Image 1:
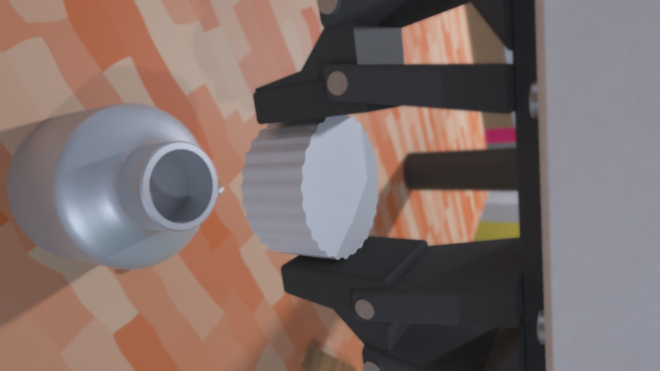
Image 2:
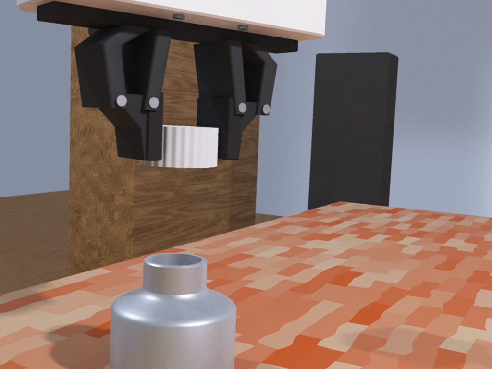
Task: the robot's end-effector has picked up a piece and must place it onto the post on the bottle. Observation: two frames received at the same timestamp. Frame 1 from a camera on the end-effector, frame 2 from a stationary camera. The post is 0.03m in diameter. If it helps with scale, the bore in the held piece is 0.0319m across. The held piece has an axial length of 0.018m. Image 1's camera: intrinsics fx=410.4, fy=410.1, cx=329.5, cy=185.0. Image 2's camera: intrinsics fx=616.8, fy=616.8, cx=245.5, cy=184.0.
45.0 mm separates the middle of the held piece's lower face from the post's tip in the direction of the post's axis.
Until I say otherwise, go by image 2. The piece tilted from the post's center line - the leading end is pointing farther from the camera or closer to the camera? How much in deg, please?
0°
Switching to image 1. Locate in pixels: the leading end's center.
[289, 186]
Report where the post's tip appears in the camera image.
[183, 186]
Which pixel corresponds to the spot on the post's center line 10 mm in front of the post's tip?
[203, 186]
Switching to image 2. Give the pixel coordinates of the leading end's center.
[178, 164]
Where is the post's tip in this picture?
[175, 259]
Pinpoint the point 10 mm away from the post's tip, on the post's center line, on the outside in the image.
[176, 238]
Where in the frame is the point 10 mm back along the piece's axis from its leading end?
[179, 143]
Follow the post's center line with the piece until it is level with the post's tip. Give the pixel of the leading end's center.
[175, 259]
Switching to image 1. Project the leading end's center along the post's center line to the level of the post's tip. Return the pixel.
[183, 185]
